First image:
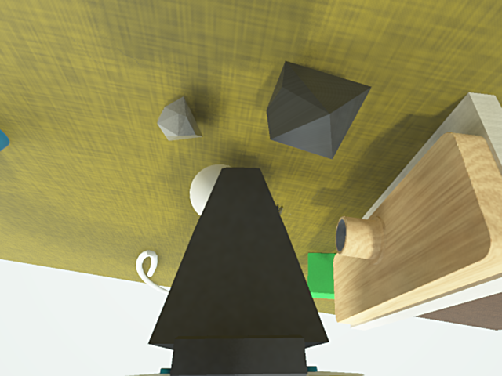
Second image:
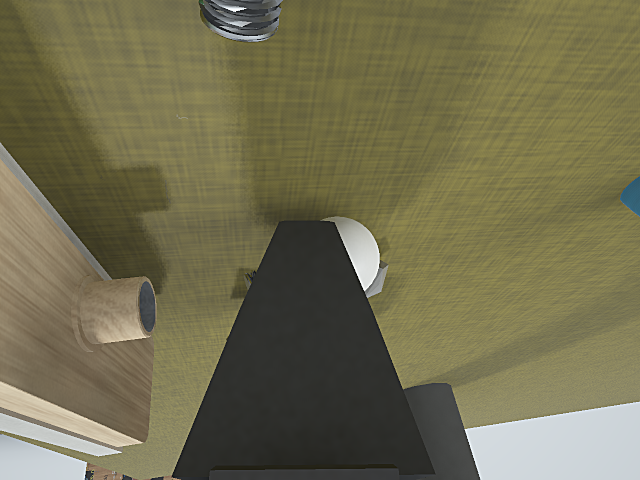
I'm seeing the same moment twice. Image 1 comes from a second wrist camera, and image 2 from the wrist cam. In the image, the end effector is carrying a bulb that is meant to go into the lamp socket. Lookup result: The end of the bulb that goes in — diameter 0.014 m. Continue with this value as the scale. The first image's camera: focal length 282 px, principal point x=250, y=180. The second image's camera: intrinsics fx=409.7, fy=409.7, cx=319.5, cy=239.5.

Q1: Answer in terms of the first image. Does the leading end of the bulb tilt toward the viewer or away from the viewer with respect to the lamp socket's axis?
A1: Toward

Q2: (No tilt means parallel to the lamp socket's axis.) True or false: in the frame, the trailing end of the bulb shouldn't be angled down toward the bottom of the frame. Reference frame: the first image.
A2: False

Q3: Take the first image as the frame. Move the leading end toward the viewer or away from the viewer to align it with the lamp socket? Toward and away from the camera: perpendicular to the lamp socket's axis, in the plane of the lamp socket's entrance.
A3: Away

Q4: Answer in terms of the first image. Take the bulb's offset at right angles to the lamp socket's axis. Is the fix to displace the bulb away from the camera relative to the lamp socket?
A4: Yes

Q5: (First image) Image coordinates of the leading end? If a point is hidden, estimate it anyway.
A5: x=277, y=219

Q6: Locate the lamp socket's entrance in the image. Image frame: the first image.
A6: x=340, y=235

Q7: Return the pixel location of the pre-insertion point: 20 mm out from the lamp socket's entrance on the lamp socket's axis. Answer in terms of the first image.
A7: x=298, y=229

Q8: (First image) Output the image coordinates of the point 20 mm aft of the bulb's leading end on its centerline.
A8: x=239, y=202

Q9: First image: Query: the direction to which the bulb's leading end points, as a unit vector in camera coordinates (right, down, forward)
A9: [0.90, 0.39, -0.19]

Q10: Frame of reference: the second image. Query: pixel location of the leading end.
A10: x=251, y=293

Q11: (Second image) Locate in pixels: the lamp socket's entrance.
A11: x=148, y=306

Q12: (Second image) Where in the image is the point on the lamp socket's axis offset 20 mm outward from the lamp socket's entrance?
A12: x=216, y=298

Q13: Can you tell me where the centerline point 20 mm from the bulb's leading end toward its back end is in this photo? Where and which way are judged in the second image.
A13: x=308, y=270

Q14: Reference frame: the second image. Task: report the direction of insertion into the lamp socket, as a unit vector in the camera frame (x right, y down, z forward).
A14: [-0.99, 0.11, -0.12]

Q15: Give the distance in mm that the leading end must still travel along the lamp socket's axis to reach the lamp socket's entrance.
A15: 30.1 mm

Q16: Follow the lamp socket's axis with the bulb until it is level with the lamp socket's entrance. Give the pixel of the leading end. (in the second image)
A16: x=152, y=305

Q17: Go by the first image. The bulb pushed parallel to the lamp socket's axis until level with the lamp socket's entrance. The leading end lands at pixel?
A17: x=342, y=228
